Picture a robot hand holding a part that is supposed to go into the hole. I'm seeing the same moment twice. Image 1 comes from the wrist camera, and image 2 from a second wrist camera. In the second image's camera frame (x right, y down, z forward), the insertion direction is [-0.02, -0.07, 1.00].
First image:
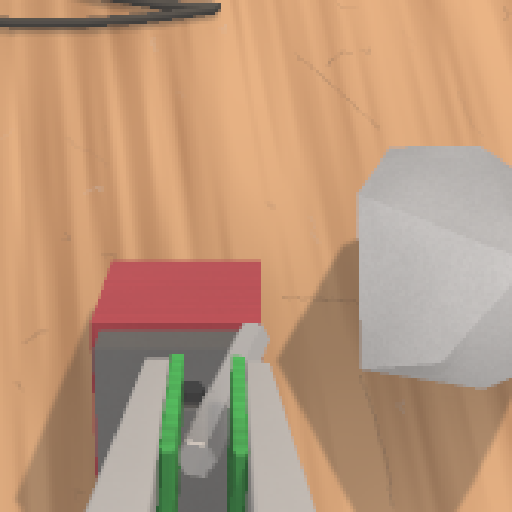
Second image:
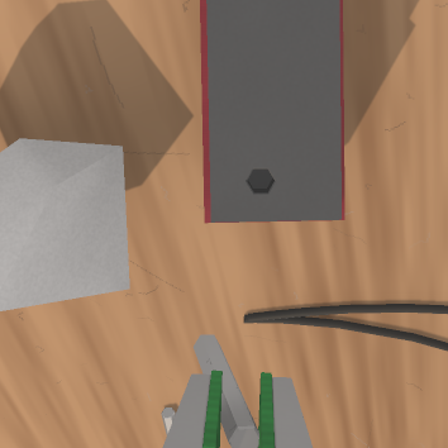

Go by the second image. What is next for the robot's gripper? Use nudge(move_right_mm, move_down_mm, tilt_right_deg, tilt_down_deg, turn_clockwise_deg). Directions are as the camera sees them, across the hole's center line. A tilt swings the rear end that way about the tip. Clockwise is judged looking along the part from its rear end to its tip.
nudge(9.8, -22.7, -10, -2, -3)
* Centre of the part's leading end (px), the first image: (252, 336)
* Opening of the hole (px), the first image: (191, 395)
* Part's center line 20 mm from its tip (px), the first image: (221, 403)
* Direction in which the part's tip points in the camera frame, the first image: [0.21, -0.11, 0.97]
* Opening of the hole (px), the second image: (260, 181)
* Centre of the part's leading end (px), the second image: (206, 345)
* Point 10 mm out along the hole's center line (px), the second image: (262, 189)
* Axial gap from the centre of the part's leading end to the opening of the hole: 27.7 mm
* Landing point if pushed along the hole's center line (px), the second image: (210, 297)
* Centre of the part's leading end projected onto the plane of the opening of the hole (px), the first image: (253, 261)
